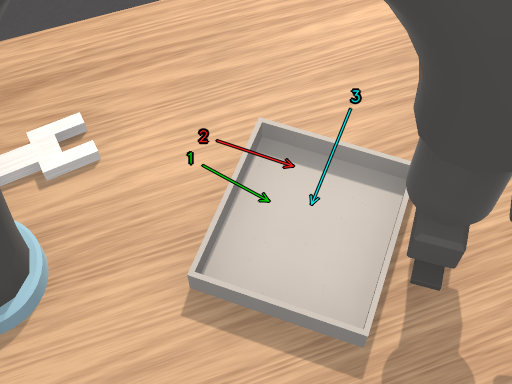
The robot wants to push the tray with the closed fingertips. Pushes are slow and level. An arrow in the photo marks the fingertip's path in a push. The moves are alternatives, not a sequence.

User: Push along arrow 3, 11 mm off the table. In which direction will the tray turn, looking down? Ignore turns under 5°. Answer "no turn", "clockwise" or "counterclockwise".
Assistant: no turn

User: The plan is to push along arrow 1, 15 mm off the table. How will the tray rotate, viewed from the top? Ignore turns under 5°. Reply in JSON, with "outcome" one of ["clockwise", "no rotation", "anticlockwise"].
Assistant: {"outcome": "no rotation"}
